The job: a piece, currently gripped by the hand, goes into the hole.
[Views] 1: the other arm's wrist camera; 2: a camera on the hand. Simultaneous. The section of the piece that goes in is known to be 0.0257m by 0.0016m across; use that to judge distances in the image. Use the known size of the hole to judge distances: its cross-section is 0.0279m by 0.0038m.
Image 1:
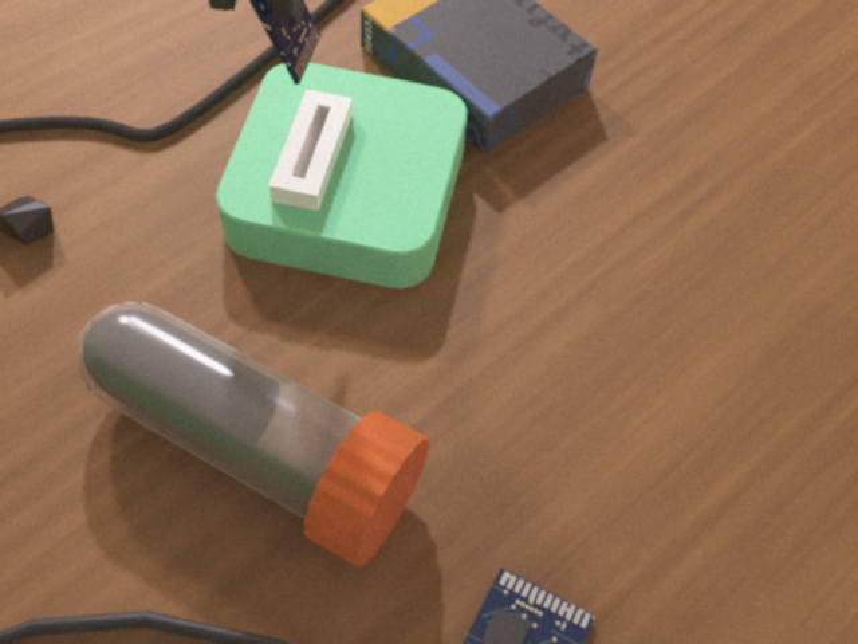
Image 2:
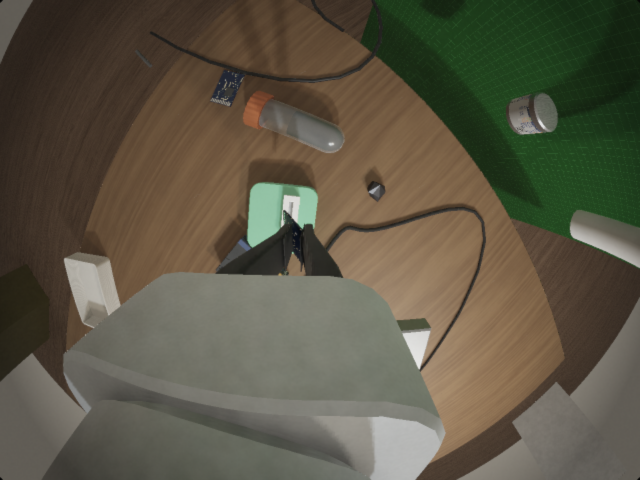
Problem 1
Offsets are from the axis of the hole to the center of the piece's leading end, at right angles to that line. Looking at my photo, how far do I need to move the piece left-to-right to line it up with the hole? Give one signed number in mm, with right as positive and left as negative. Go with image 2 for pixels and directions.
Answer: +0.7 mm
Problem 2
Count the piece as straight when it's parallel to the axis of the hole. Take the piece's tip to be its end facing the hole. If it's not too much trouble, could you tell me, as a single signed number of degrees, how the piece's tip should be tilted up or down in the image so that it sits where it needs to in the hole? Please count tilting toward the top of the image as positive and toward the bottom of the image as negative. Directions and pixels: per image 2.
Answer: -14°
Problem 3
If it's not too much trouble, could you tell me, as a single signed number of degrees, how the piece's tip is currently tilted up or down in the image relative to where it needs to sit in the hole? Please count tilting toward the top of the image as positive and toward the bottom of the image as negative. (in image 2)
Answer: +14°
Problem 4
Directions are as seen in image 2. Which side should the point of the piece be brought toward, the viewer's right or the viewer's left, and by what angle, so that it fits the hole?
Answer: The viewer's right, 27°
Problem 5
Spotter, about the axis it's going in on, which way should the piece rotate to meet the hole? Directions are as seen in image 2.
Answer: Clockwise
